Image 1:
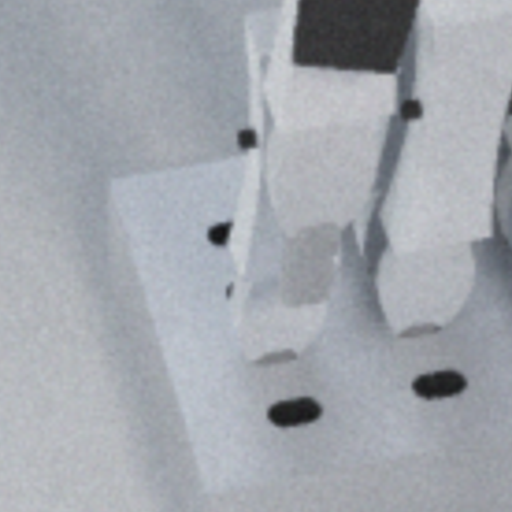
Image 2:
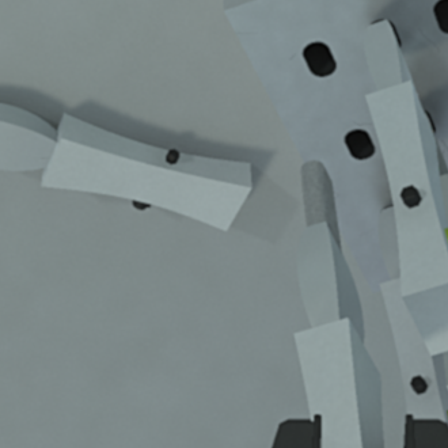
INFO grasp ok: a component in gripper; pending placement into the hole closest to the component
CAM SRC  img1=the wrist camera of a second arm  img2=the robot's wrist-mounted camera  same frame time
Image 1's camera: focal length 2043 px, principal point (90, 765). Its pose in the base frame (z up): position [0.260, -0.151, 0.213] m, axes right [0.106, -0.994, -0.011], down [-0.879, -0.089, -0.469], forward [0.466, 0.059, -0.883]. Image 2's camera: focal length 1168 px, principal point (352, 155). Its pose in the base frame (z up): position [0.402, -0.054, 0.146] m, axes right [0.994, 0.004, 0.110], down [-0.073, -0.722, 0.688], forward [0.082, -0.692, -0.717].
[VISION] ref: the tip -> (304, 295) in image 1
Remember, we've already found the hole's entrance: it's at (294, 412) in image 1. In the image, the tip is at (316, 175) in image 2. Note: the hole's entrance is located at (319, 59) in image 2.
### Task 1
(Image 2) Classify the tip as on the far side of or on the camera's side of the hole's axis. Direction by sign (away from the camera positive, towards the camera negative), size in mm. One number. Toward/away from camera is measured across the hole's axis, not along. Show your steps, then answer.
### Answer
Image 2: tip at (316, 175), hole at (319, 59)
Image 1: tip at (304, 295), hole at (294, 412)
Let g be the gap along the axis, d the offset away from image 2's camera, and s the offset to the right in image 2
s ≈ -2.5 mm
In image 2 it looks 14.2 mm out along the axis: 0.63 g + 0.77 d + 0.01 s = 14.2
In image 1 it looks -0.5 mm across the axis (right is positive): 0.99 d - 0.12 s = -0.5
Solving: g = 23.6 mm, d = -0.8 mm
Answer: -0.8
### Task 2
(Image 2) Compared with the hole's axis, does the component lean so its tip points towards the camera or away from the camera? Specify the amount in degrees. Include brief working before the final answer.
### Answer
Tip at (316, 175)
30 mm back along its center line: (340, 373)
If it were straight, that would be at (340, 373)
The difference has a component of 0.0 px towards the camera
At about 5.55 px/mm, that's 0.0 / 5.55 = 0.0 mm
Its rear end leans asin(0.0 / 30) = 0° that way
Answer: 0°
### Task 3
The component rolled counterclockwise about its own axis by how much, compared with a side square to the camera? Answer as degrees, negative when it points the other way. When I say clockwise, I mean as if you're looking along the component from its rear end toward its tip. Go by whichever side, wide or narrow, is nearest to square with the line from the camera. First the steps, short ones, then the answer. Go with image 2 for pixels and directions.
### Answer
Across its tip, its midline runs from (304, 179) to (327, 171)
Square to the camera, that would run from (303, 177) to (328, 174)
So it's rolled about 15° counterclockwise
Answer: 15
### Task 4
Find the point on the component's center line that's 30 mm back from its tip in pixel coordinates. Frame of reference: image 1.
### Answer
(330, 81)
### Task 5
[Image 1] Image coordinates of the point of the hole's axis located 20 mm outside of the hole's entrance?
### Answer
(308, 298)
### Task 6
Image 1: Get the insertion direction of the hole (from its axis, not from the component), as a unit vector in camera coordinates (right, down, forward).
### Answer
[0.01, 0.47, 0.88]
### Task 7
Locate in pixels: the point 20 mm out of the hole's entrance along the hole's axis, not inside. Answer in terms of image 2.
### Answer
(333, 158)
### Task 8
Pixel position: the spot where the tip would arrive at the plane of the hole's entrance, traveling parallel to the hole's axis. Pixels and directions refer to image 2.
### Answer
(301, 57)
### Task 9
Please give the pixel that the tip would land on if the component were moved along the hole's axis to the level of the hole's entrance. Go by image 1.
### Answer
(288, 429)
